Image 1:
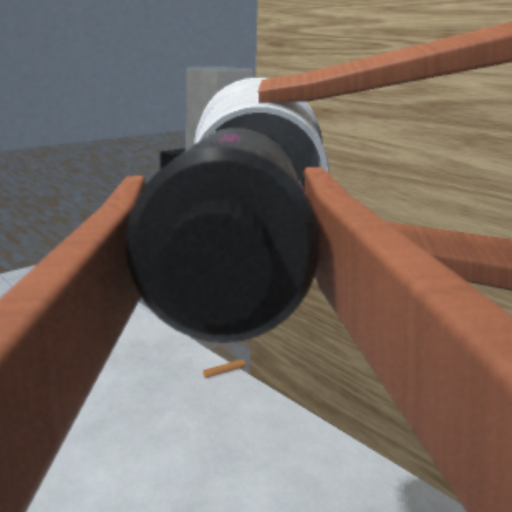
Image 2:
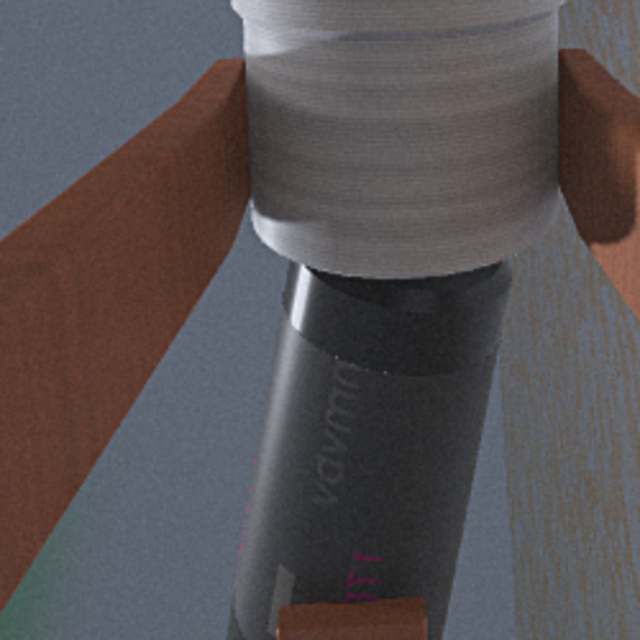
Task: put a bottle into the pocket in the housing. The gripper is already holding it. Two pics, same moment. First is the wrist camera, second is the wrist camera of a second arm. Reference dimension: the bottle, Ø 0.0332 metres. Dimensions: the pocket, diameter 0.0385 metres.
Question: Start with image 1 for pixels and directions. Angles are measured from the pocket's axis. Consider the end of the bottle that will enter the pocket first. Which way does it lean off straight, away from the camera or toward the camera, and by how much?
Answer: Away from the camera, 11°

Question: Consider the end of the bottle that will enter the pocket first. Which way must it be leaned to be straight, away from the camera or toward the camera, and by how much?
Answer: Toward the camera, 11°

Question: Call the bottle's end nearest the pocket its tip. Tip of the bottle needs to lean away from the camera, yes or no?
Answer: No

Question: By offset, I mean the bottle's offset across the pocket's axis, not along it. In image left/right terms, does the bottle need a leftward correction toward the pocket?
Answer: No
